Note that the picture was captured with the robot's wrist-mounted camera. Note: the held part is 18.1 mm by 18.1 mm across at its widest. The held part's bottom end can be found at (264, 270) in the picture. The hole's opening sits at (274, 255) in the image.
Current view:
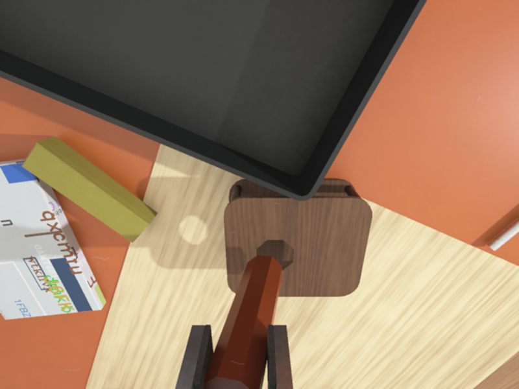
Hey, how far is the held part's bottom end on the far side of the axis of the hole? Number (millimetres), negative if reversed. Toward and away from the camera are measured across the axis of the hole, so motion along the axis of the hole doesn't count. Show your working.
Tip at (264, 270), hole at (274, 255)
Gap along the axis ≈ 8.0 mm
Pushed straight in, it lands at (264, 260)
Its miss has a component of 4.1 px further from the camera
Scale that way ≈ 1.5 px/mm
Offset = 4.1 / 1.5 = 2.7 mm
Answer: 2.7
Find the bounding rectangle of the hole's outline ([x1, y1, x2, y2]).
[256, 240, 293, 270]
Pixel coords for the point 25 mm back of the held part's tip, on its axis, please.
(254, 305)
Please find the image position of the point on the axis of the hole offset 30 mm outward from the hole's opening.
(277, 297)
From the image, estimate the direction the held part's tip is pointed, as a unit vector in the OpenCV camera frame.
[0.19, -0.38, 0.91]
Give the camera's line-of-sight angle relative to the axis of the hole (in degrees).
37
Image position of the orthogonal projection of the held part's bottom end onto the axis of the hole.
(275, 265)
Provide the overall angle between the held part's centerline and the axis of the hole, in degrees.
11
